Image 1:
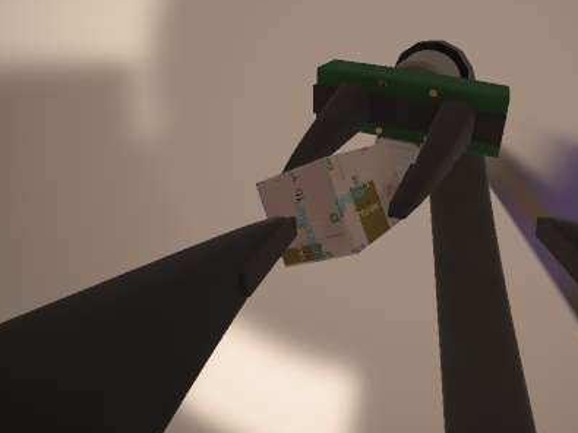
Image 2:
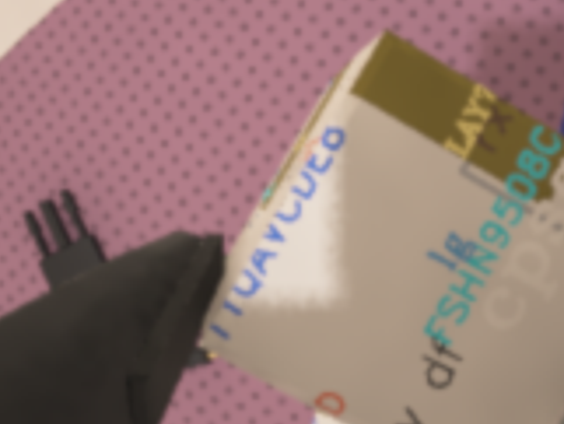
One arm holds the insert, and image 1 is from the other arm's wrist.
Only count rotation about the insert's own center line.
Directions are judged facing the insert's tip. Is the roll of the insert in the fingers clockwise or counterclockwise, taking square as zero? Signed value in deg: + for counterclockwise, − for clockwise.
30
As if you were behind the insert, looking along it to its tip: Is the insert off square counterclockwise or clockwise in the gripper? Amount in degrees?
clockwise, 30°
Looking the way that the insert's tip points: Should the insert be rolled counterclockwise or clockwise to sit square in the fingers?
counterclockwise
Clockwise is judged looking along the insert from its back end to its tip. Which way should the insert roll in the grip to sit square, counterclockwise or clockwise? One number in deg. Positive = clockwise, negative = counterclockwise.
-30
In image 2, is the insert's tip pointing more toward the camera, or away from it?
away
